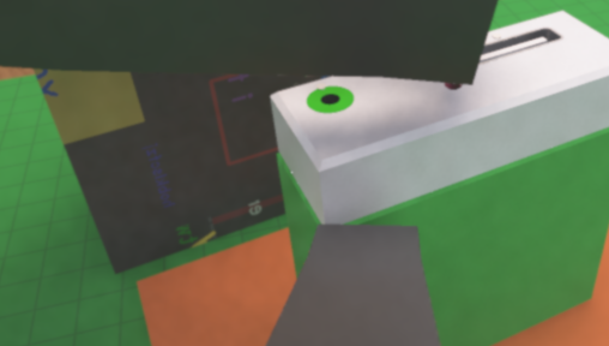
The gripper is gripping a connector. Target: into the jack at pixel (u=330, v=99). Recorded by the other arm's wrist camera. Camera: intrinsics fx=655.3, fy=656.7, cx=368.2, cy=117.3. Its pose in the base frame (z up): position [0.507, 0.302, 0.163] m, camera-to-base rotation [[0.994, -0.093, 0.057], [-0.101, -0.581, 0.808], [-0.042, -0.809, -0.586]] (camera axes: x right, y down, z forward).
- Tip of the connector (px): x=453, y=86
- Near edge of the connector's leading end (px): x=453, y=90
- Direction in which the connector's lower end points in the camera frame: [0.01, 0.81, 0.59]
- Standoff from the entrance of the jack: 3.0 mm
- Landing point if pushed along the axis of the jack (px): x=452, y=99
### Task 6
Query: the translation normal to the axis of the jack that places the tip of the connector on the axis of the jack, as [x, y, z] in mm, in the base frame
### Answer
[-23.7, 4.0, 0.0]
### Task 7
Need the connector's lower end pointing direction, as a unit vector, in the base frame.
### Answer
[-0.03, 0.01, -1.00]
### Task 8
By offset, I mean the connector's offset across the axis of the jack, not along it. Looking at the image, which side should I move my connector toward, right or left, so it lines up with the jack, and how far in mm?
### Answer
Left, 24.0 mm
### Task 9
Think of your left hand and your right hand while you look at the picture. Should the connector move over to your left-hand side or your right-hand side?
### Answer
It should move over to the left-hand side.
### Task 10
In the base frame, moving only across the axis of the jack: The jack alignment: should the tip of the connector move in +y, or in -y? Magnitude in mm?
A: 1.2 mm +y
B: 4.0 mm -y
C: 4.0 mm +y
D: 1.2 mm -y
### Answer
C
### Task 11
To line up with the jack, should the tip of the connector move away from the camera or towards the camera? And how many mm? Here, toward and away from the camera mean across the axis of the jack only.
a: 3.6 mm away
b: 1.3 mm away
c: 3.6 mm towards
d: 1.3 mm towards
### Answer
b
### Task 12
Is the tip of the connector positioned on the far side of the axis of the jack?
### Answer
No
